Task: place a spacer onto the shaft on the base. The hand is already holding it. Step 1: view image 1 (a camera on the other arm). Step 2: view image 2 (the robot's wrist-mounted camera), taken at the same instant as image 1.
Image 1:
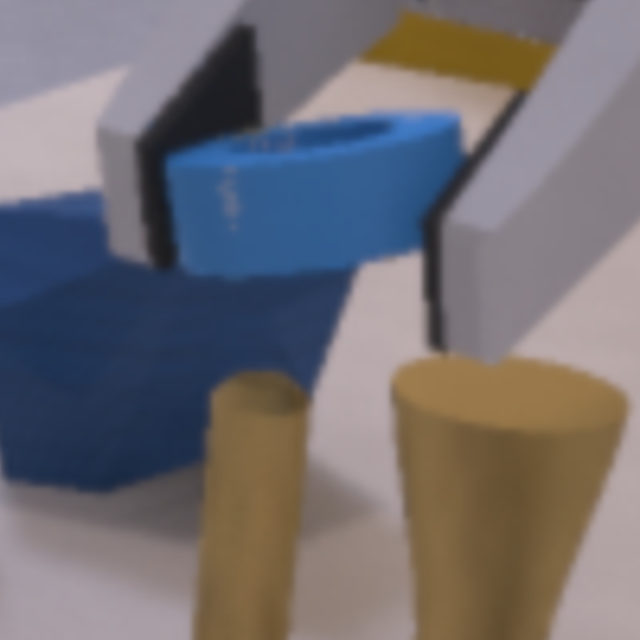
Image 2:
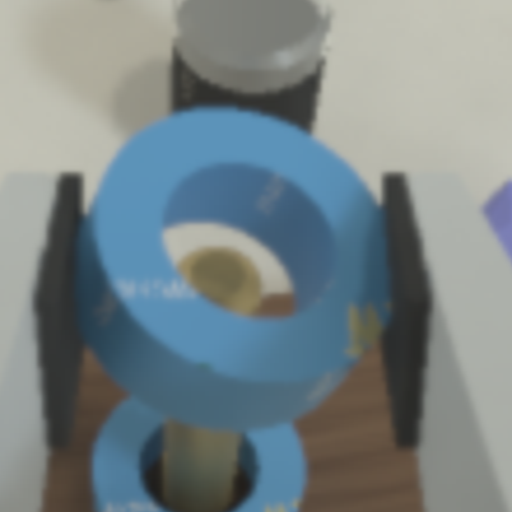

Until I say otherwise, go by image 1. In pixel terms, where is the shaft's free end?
(264, 380)
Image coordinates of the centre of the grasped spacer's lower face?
(326, 245)
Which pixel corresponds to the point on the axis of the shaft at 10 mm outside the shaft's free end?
(272, 287)
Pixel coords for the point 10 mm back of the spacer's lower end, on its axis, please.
(313, 151)
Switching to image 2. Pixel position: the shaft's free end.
(218, 274)
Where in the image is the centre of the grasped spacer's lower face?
(214, 296)
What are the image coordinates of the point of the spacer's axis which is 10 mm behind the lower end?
(246, 246)
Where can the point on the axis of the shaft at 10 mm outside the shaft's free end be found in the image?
(222, 225)
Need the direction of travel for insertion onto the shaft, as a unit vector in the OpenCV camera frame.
[-0.06, 0.72, 0.69]
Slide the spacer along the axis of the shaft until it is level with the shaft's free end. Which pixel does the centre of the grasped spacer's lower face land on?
(209, 353)
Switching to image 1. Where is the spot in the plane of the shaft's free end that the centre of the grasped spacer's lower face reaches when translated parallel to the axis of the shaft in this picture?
(315, 358)
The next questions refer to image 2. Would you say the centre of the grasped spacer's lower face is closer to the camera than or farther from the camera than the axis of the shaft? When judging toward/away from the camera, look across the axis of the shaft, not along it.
closer
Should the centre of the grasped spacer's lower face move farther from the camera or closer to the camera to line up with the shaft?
farther
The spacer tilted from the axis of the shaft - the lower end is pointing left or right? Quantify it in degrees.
15 deg left
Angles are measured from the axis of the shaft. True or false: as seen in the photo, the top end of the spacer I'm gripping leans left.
False
